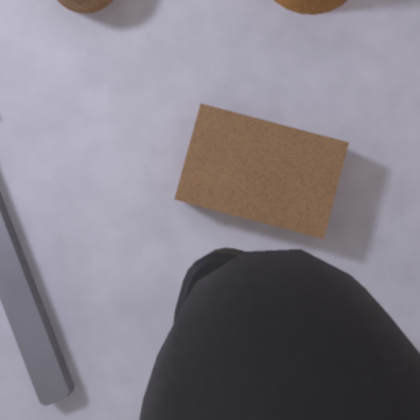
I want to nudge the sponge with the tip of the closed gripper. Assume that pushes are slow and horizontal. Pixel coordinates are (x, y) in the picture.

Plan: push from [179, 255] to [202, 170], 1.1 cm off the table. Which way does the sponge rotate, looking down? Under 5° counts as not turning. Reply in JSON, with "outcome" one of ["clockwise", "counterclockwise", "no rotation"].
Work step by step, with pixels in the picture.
In the picture, it goes mostly up.
The center of mass is at [262, 172].
The push's line passes left of the center of mass.
Pushing up, left of the center of mass, turns it clockwise.
Answer: {"outcome": "clockwise"}
